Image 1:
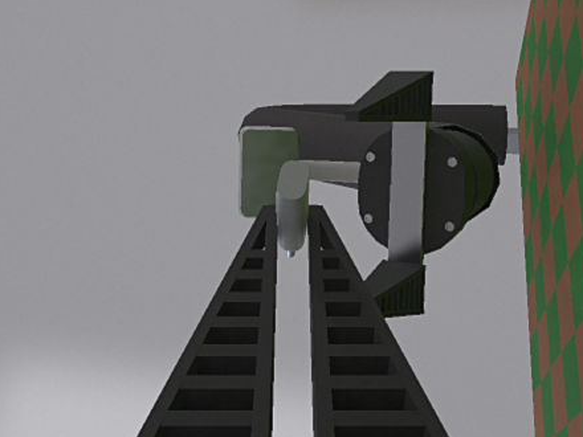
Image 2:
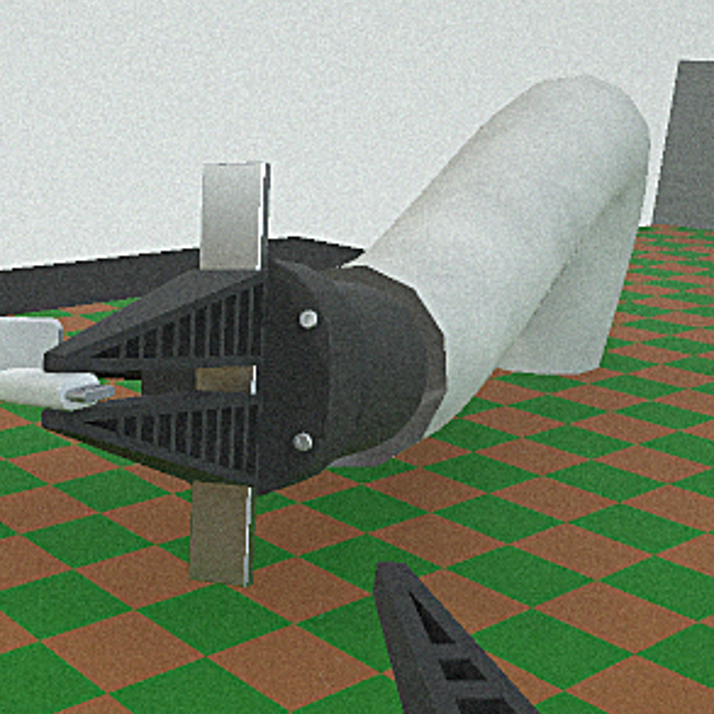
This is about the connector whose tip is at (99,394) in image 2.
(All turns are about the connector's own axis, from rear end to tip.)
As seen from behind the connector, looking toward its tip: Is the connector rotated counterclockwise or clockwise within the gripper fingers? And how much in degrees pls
clockwise, 11°

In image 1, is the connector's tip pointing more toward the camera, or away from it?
away

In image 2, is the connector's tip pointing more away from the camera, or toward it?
toward

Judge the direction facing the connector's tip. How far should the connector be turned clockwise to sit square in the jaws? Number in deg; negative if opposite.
11
